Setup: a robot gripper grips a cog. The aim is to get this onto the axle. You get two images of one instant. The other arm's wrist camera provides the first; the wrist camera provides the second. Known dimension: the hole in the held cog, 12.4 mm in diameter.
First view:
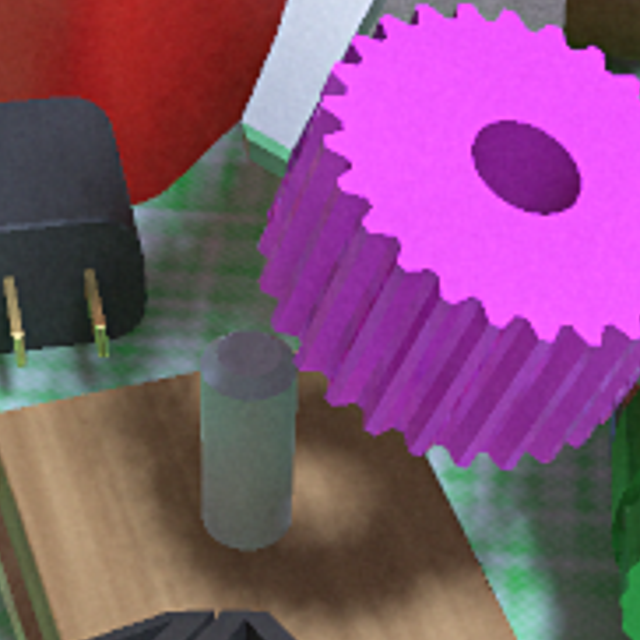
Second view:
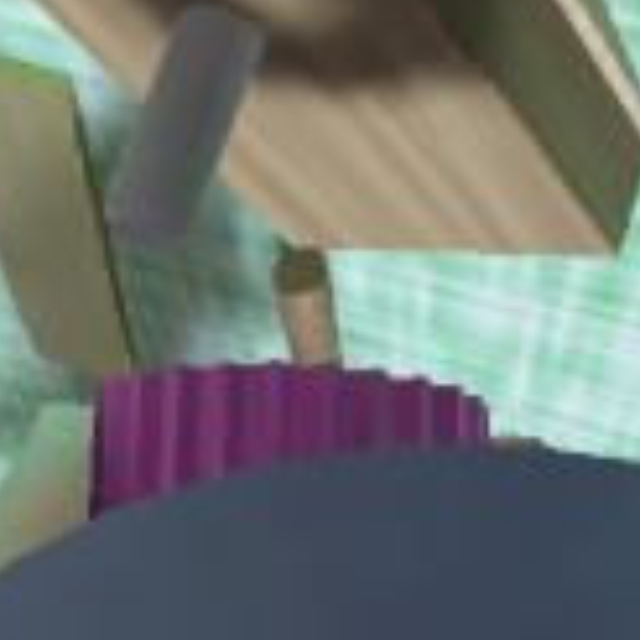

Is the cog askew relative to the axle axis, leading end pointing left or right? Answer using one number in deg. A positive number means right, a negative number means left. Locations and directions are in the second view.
-17

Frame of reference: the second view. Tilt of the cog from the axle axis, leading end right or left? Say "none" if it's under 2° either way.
Left

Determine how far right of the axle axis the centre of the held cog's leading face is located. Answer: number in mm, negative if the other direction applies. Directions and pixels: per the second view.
23.0

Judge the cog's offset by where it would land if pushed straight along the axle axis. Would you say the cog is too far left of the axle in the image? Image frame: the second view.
No

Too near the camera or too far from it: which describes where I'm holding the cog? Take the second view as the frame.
Too near the camera.

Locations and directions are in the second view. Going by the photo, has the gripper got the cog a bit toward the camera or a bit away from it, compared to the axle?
A bit toward the camera, 2.2 mm.
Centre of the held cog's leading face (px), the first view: (448, 302)
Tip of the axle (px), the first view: (249, 353)
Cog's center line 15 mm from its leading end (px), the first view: (498, 216)
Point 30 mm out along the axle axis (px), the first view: (252, 152)
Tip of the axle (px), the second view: (141, 233)
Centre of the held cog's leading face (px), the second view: (282, 408)
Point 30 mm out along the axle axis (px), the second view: (54, 454)
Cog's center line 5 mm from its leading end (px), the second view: (281, 449)
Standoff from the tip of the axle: 15.6 mm
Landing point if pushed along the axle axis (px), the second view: (324, 289)
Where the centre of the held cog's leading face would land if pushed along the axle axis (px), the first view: (436, 399)

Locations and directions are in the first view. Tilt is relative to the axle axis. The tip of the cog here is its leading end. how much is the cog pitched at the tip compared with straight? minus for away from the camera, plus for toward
-6°

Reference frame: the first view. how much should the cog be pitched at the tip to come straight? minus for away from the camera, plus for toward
+6°

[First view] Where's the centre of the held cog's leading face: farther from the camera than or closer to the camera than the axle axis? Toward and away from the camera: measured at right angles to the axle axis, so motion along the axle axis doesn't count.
Closer
